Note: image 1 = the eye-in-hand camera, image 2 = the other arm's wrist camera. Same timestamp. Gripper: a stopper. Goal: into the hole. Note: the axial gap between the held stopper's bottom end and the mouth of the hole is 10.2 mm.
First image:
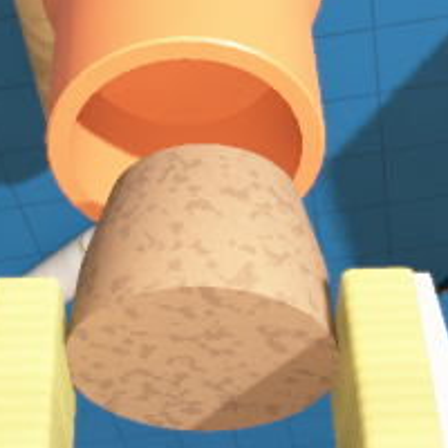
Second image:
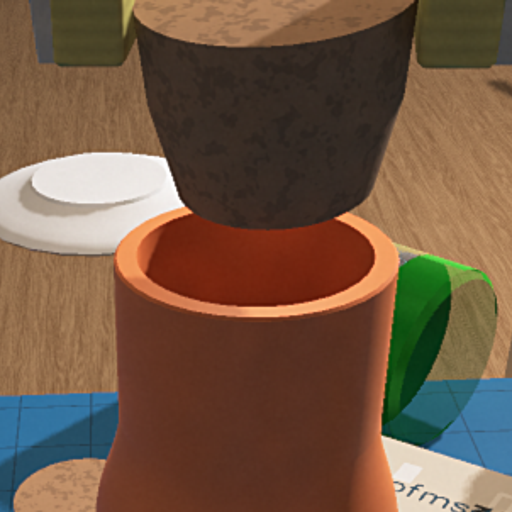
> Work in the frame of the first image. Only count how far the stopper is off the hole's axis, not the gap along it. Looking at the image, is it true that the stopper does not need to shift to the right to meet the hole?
Yes

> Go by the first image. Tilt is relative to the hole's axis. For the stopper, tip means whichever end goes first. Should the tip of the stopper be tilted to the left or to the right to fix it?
The tip should be tilted to the left.

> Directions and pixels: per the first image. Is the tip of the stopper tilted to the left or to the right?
The tip is tilted to the right.

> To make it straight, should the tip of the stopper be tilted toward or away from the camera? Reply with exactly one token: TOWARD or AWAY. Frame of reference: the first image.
AWAY

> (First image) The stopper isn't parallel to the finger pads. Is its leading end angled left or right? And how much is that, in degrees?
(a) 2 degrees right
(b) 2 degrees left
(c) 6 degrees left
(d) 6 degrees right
a
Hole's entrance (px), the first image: [186, 153]
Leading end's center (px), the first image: [204, 209]
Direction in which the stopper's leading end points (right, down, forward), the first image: [0.01, -0.85, 0.53]
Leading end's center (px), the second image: [274, 181]
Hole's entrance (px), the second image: [254, 252]
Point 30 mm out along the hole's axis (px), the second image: [263, 19]
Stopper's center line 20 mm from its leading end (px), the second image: [273, 24]
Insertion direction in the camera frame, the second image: [0.05, 0.81, 0.59]
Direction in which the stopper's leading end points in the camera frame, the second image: [0.11, 0.75, 0.65]
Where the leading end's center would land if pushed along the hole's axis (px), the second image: [271, 254]
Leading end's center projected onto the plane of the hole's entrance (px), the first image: [202, 156]

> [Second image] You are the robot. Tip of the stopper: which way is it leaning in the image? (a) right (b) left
a
